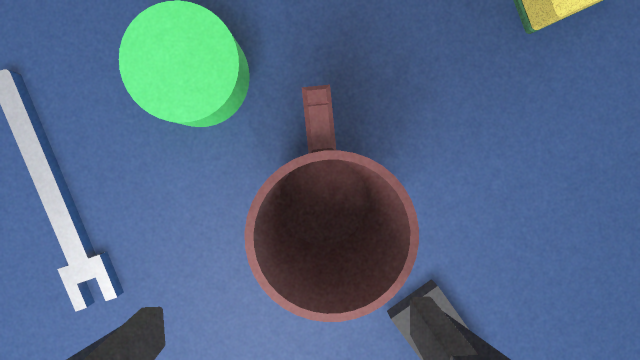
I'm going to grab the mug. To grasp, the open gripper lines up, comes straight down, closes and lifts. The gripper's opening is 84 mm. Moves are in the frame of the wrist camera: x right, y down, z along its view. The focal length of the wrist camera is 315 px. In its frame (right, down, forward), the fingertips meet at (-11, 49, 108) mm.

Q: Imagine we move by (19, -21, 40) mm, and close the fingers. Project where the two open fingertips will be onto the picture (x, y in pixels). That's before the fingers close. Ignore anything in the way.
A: (248, 241) and (426, 235)

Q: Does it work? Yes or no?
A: Yes

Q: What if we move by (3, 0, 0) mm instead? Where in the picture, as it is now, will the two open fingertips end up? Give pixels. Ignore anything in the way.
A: (173, 326) and (418, 316)

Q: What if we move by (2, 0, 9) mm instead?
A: (181, 315) and (407, 306)
